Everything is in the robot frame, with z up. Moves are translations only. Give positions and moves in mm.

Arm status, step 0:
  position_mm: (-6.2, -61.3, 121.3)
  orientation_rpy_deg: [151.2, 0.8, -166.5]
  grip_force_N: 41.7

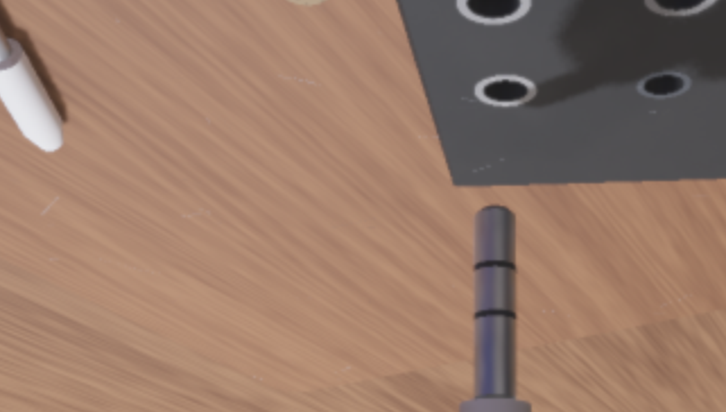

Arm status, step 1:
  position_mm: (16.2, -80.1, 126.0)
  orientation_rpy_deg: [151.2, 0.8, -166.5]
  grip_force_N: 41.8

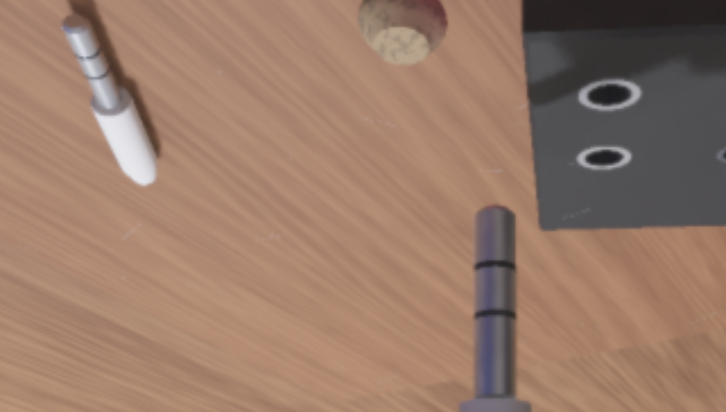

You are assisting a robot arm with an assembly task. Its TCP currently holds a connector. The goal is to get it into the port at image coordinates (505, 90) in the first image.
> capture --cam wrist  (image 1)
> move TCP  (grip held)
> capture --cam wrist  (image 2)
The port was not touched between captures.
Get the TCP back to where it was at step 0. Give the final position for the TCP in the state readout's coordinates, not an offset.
(-6.2, -61.3, 121.3)
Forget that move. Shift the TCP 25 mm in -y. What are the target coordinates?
(16.2, -105.1, 126.0)
